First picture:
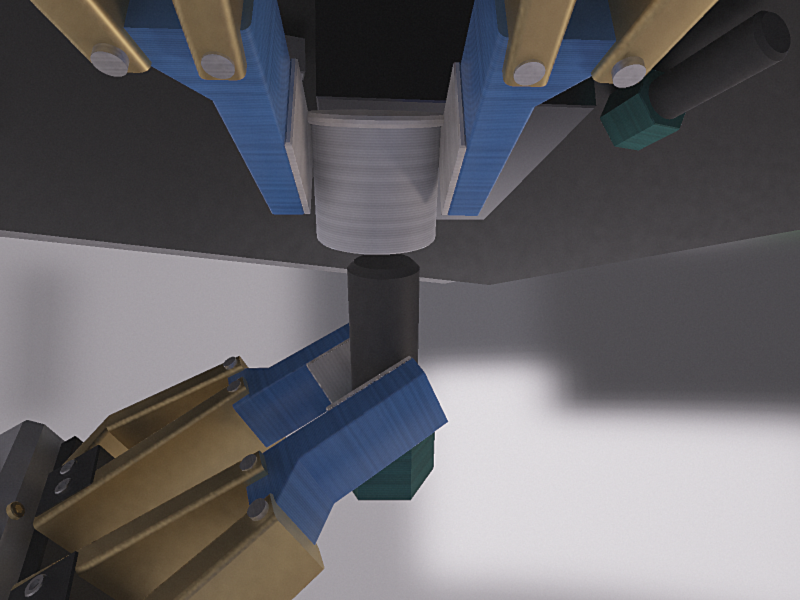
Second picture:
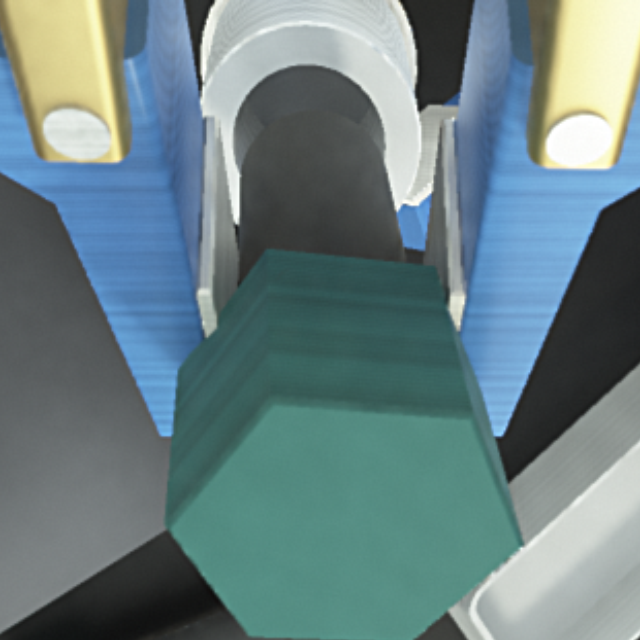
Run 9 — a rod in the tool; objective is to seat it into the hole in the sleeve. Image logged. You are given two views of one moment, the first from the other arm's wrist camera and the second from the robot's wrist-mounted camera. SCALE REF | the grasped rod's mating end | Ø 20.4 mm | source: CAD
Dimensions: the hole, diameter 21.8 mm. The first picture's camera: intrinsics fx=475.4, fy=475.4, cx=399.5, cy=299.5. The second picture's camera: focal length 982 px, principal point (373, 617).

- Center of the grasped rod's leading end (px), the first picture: (383, 260)
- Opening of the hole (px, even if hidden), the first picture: (376, 236)
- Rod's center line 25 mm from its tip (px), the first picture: (384, 341)
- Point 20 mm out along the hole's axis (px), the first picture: (376, 303)
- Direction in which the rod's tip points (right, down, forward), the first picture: [0.00, -0.93, -0.37]
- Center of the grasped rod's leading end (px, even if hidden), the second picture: (313, 182)
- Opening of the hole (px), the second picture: (309, 147)
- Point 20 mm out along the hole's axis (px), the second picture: (309, 211)
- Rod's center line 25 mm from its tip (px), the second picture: (322, 270)
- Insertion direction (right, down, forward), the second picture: [-0.04, -0.73, 0.68]
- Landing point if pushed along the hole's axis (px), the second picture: (313, 161)
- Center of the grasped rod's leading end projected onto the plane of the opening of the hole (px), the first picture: (383, 236)

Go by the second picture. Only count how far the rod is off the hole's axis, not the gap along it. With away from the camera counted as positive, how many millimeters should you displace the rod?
-1.8 mm

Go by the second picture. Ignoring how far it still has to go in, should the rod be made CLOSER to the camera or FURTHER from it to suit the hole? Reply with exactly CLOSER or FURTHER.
CLOSER

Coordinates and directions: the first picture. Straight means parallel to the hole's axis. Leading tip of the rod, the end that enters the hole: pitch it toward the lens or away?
Toward the lens

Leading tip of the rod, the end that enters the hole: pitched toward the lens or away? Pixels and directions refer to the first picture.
Away
